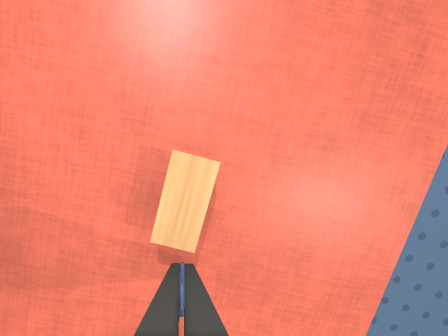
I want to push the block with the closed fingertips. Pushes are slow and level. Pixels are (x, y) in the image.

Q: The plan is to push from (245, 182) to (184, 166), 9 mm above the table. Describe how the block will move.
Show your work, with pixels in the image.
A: In the image, it goes mostly left.
The center of mass is at (184, 199).
The push's line passes above the center of mass.
Pushing left, above the center of mass, turns it counterclockwise.
Answer: It slides, and turns counterclockwise by about 45° (seen from above).
